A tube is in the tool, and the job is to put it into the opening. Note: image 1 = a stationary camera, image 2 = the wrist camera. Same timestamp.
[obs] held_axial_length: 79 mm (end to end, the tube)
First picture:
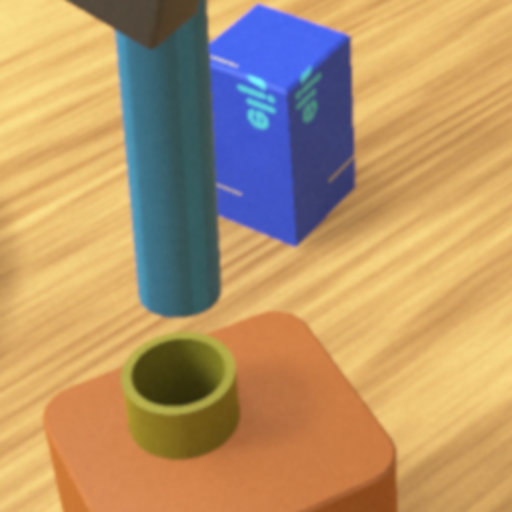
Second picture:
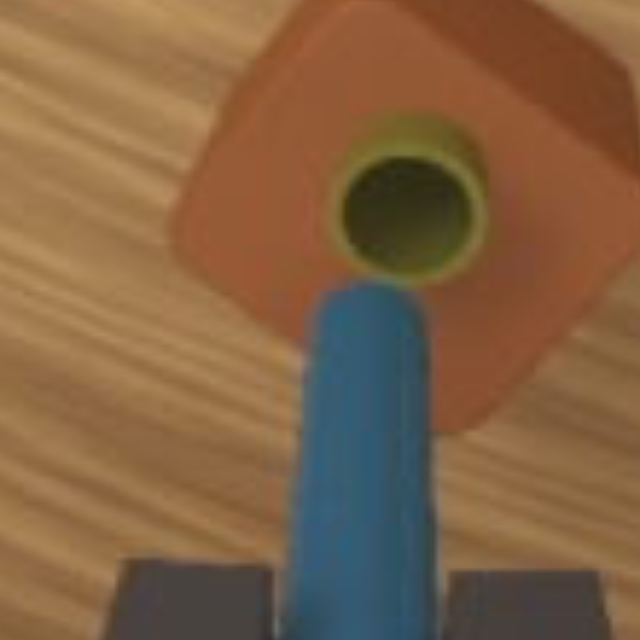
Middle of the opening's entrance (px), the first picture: (178, 371)
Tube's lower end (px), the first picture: (180, 291)
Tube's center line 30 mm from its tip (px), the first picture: (165, 79)
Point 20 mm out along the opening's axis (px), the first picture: (162, 256)
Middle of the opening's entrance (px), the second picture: (407, 216)
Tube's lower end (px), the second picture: (367, 333)
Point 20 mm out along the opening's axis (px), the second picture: (391, 313)
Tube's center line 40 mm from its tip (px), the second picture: (359, 613)
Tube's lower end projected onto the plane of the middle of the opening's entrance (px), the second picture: (384, 248)
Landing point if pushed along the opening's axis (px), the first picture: (193, 390)
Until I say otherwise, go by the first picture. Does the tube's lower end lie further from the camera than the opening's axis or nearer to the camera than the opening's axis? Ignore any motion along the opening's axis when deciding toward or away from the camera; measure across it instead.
Nearer
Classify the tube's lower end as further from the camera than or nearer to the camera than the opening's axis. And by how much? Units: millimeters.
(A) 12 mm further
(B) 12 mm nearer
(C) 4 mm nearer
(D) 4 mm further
C
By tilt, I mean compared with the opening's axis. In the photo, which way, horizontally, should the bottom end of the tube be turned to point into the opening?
Right
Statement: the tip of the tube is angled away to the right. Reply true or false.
false
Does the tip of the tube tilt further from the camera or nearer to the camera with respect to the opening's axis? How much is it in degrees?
Nearer, 3.3°
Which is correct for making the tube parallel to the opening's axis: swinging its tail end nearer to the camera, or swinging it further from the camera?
Nearer
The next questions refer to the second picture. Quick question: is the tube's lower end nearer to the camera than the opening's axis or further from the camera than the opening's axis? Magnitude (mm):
Further, 4 mm
